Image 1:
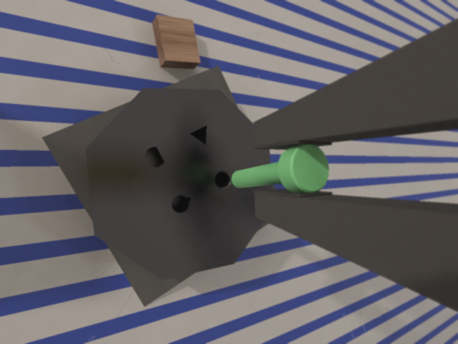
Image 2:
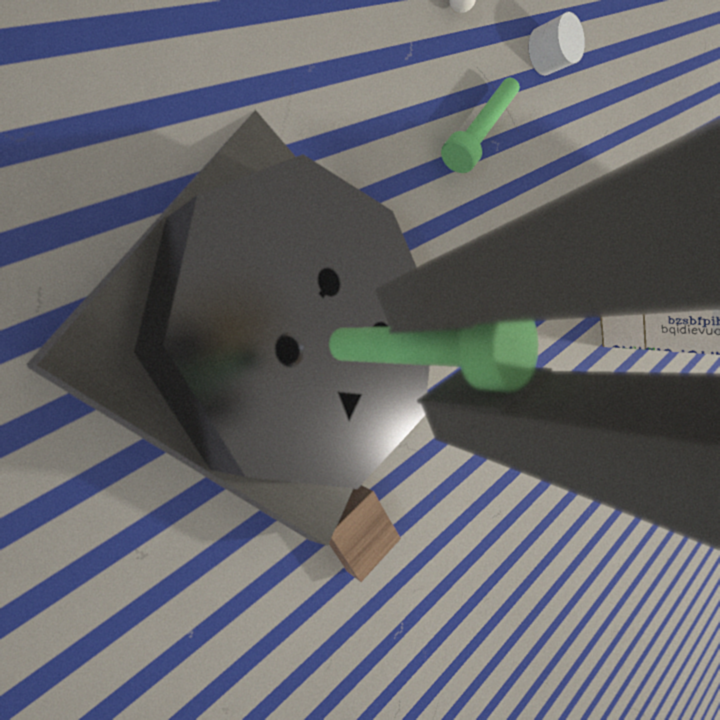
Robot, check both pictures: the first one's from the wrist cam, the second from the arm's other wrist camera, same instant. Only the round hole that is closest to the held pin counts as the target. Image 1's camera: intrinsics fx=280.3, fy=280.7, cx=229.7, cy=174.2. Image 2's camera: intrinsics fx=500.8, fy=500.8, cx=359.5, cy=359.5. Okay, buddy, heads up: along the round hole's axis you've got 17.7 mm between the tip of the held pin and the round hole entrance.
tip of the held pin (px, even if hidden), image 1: [238, 179]
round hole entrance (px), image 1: [223, 179]
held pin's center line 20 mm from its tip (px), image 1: [267, 174]
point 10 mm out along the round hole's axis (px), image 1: [231, 180]
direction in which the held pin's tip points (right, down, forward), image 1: [-0.43, 0.09, 0.90]
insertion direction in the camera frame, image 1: [-0.37, 0.00, 0.93]
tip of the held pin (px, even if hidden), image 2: [340, 344]
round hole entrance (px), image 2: [289, 349]
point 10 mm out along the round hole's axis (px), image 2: [316, 345]
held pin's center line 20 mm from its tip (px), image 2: [413, 345]
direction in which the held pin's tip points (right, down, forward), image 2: [-0.66, -0.04, 0.75]
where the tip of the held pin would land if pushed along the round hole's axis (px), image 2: [291, 351]
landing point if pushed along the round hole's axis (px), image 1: [222, 178]

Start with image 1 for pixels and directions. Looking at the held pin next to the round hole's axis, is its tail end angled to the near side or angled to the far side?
far side

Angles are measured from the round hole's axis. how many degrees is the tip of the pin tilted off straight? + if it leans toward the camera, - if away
+4°

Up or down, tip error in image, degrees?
Down 5°

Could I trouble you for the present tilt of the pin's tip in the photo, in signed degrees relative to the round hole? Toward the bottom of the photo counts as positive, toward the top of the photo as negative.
+5°

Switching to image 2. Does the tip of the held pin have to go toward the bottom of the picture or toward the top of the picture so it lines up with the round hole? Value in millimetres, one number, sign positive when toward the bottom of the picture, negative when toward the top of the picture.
-0.5
